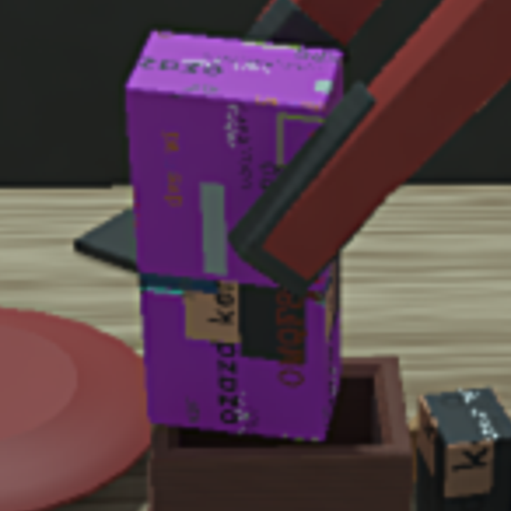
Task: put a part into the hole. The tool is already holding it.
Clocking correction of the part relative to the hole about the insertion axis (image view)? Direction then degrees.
CCW 12.3 deg
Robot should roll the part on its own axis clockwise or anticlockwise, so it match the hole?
anticlockwise
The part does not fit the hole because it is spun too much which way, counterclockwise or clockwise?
clockwise
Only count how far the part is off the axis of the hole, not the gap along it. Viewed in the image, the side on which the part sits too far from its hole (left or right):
Left
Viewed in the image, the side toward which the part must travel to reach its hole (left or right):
Right
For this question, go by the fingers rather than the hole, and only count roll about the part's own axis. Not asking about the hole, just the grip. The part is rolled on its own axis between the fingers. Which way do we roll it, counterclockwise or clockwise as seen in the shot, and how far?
Counterclockwise, 29.0°
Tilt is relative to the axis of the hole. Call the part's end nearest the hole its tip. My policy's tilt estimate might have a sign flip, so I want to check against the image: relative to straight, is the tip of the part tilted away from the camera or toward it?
The tip is tilted away from the camera.
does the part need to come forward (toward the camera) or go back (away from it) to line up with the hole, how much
back, 3.1 mm
